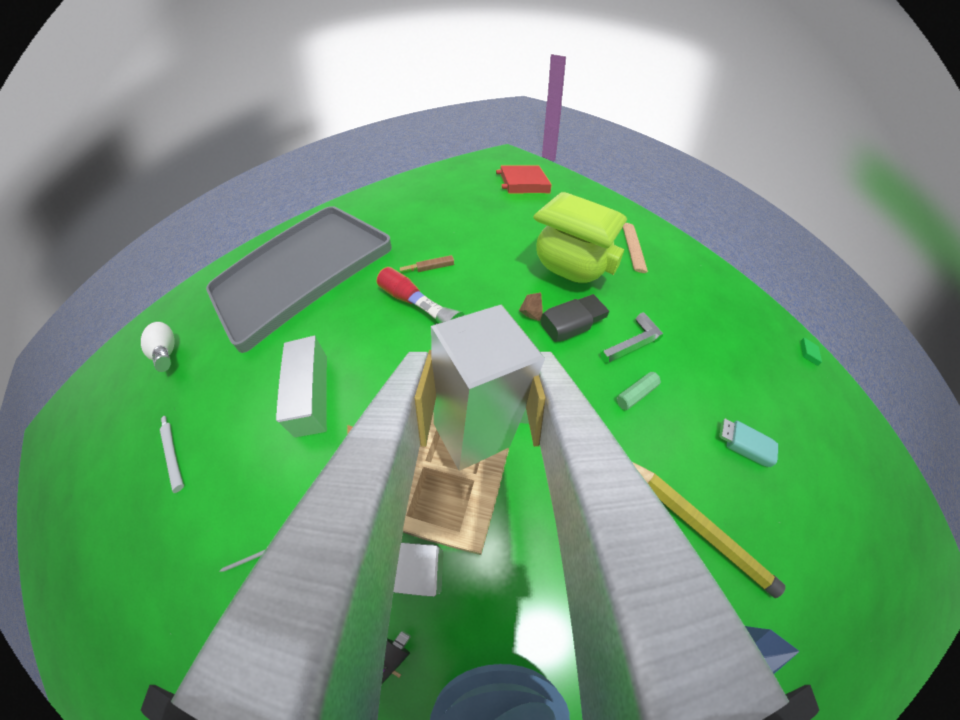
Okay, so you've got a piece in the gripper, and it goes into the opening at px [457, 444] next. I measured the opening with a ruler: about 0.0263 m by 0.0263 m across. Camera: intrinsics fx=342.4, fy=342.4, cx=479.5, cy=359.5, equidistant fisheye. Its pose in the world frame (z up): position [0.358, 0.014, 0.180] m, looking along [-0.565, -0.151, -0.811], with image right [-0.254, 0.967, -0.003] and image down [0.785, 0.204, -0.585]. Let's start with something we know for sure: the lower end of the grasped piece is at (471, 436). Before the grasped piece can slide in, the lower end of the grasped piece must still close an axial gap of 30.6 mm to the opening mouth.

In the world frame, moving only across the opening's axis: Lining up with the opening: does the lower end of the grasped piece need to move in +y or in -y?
-y

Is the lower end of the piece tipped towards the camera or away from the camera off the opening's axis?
towards

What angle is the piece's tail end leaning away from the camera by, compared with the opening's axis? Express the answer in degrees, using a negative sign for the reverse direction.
2.3

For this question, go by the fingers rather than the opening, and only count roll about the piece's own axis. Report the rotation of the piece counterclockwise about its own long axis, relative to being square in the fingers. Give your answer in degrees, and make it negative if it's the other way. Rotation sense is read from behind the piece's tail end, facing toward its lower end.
28.8

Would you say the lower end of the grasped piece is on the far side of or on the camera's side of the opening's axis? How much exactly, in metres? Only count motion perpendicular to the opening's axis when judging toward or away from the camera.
camera's side, 0.0098 m

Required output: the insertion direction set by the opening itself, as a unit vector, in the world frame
[0.00, 0.00, -1.00]

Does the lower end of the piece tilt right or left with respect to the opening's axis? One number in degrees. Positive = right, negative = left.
-6.0

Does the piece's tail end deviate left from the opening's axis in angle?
no

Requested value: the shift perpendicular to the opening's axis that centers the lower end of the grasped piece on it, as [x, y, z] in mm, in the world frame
[-6.6, -9.6, 0.0]

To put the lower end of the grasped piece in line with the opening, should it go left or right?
left

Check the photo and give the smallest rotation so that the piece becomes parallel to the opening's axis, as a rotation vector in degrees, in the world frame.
[5, 4, 0]
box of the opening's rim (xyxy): [425, 415, 489, 474]
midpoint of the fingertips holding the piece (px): (480, 372)
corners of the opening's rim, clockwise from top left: (441, 415), (489, 427), (476, 474), (425, 460)
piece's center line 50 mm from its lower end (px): (483, 361)
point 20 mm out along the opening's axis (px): (455, 427)
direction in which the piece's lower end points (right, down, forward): [-0.10, 0.62, 0.78]
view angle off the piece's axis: 26.3°
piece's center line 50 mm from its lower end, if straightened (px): (466, 368)
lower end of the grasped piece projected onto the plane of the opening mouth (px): (472, 460)
